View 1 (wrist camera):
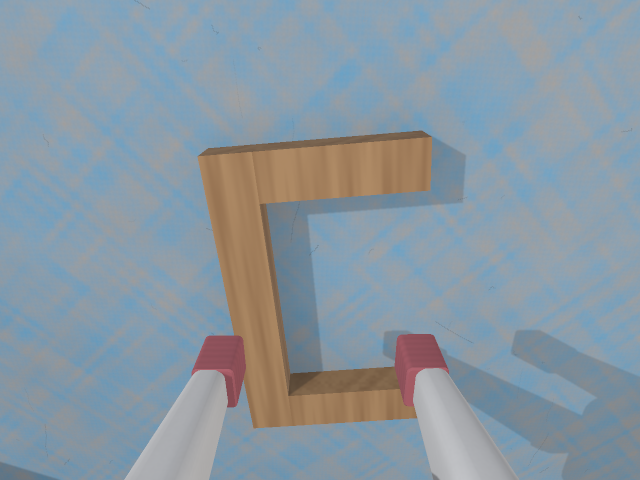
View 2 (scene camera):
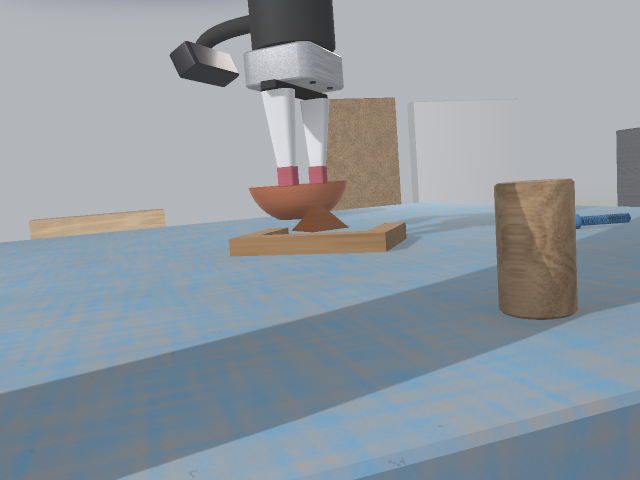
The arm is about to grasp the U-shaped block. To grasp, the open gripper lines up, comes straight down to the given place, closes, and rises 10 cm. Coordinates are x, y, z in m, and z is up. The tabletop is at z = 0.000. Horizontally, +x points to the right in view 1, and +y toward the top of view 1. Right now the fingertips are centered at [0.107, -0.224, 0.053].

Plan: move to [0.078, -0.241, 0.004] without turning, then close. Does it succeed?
Yes

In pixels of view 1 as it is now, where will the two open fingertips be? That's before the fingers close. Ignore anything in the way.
[199, 309] and [304, 309]

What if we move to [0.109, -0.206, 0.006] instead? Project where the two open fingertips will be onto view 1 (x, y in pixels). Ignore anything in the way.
[265, 237] and [381, 236]

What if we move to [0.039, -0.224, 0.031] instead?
[62, 311] and [191, 310]

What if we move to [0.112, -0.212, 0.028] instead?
[268, 279] and [399, 278]

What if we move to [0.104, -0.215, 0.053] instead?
[232, 330] and [387, 329]
